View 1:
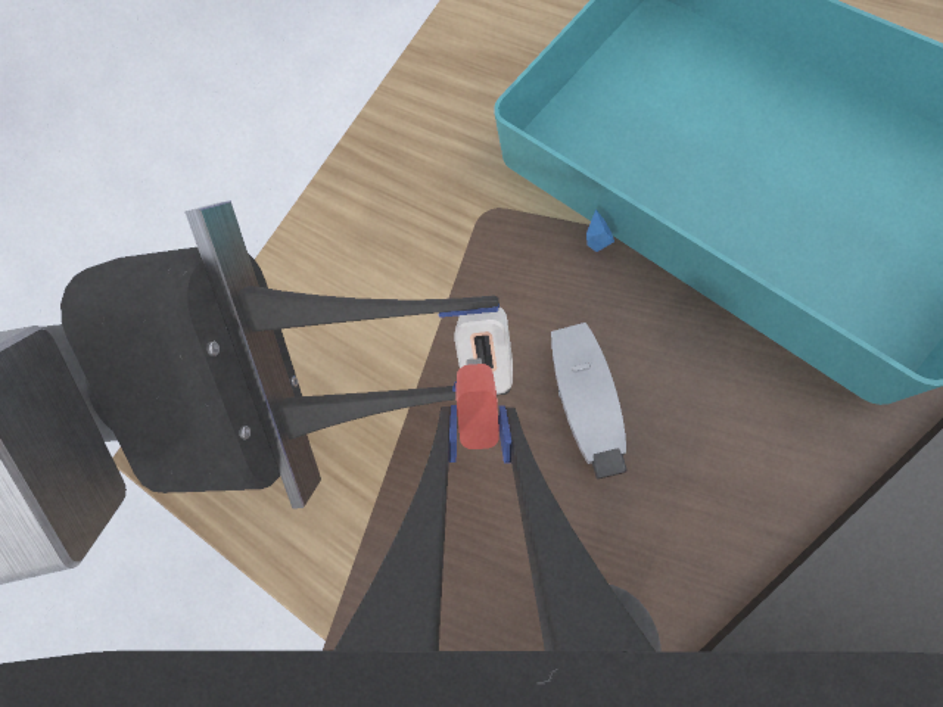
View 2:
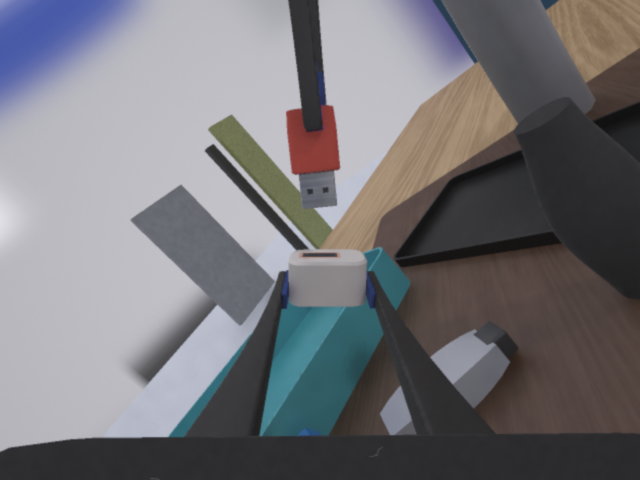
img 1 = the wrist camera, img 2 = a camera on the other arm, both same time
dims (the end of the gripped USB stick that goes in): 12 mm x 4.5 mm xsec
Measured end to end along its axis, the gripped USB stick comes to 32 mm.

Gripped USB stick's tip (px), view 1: (475, 376)
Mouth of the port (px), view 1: (483, 352)
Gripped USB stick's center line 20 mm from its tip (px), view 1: (476, 401)
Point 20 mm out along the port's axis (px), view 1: (480, 379)
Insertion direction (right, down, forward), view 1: [0.07, -0.41, 0.91]
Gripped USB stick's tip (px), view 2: (320, 207)
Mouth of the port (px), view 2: (319, 255)
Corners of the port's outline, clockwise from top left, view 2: (302, 253), (336, 253), (337, 257), (302, 257)
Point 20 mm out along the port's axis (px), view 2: (319, 200)
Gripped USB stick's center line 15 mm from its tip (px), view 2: (315, 163)
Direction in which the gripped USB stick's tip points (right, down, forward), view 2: [0.10, 0.98, 0.15]
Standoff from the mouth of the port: 17.9 mm
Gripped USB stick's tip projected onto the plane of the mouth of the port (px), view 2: (320, 256)
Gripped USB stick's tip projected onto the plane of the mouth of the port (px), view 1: (478, 353)
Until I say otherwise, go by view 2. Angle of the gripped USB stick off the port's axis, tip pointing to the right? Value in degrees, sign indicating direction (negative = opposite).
6
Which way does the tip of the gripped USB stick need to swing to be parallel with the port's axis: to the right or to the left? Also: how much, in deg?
6° left
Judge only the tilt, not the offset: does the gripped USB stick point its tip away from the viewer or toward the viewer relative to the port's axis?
Toward
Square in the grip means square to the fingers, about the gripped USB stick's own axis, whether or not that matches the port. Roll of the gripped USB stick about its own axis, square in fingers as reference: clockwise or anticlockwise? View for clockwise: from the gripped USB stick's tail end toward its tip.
Anticlockwise
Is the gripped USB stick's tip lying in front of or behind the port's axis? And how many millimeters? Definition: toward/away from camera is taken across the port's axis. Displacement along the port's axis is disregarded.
1.7 mm in front
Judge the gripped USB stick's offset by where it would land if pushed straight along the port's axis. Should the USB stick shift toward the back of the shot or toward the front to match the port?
Toward the back
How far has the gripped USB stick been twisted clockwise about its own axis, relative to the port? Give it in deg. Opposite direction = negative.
4
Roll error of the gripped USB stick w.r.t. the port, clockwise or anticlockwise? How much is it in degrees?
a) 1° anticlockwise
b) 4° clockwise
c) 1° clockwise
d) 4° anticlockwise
b
